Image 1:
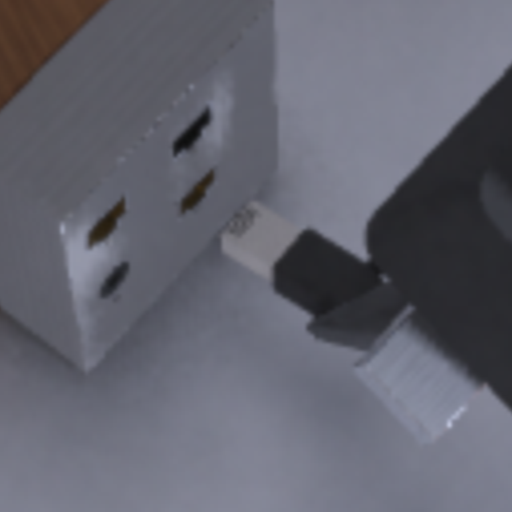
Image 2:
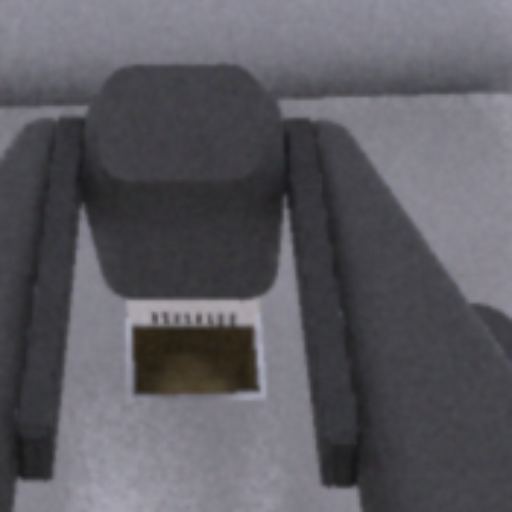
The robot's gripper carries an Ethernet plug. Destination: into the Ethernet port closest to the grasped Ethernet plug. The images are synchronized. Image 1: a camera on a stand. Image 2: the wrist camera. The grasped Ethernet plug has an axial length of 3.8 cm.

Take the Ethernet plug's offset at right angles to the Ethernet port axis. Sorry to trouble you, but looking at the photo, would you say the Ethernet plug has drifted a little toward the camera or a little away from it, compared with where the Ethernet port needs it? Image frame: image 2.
away
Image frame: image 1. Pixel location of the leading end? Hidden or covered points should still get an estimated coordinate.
(236, 224)
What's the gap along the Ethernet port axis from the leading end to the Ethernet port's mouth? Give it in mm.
11 mm
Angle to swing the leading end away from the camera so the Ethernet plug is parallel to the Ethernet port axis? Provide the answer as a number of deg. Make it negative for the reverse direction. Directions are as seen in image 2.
-4.8
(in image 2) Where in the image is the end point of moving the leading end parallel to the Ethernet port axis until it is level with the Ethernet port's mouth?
(192, 333)
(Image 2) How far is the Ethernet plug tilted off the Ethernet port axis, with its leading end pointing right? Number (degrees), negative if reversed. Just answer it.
+2.1
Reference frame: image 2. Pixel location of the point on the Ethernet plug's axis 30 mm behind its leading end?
(183, 165)
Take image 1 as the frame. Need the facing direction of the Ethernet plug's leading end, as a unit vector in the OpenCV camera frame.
[-0.80, -0.51, 0.33]
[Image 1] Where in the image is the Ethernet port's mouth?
(197, 191)
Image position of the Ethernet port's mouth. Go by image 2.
(194, 357)
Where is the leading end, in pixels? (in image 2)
(193, 290)
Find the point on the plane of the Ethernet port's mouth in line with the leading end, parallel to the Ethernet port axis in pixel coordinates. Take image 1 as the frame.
(197, 196)
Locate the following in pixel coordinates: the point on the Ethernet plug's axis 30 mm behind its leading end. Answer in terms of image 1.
(345, 292)
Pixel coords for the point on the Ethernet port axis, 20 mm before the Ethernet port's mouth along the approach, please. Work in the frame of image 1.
(266, 242)
